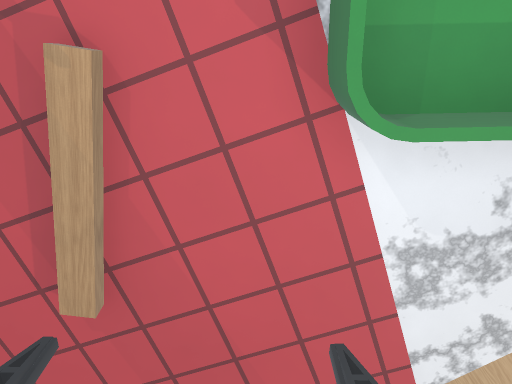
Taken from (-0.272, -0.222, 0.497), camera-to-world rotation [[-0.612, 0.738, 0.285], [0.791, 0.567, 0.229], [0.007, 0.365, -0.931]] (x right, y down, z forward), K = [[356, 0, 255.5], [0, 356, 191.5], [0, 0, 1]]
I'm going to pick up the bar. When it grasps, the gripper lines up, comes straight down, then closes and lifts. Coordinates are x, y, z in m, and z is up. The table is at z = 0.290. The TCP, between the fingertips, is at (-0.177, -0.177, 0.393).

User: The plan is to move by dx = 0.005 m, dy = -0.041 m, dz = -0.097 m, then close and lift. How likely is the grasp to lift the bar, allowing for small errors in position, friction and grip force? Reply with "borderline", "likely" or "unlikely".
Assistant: unlikely
